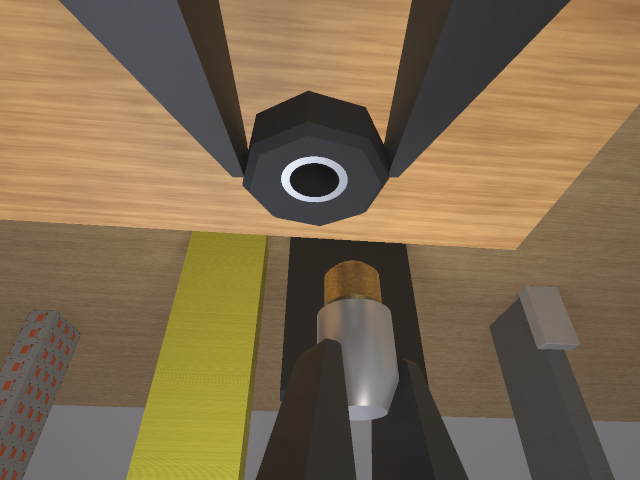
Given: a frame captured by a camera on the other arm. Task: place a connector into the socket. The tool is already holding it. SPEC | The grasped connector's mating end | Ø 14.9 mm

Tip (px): (351, 271)
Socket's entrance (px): (314, 180)
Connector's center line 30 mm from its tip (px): (357, 380)
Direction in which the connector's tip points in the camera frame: [0.00, -0.78, 0.62]
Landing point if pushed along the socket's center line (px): (347, 194)

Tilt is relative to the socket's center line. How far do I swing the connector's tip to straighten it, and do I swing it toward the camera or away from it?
5°, toward the camera

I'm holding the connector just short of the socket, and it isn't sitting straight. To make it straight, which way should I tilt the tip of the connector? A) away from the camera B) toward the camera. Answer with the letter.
B

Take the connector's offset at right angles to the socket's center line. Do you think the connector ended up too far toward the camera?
No

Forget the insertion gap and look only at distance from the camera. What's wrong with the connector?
Too far from the camera.
